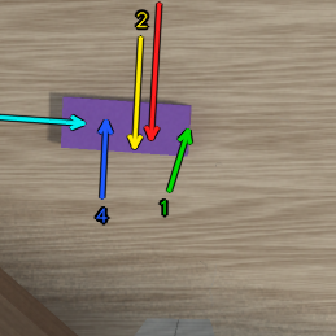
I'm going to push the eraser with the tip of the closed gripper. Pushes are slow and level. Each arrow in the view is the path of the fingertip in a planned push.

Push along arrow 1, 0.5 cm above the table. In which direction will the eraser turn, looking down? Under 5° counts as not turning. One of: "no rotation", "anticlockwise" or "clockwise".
anticlockwise
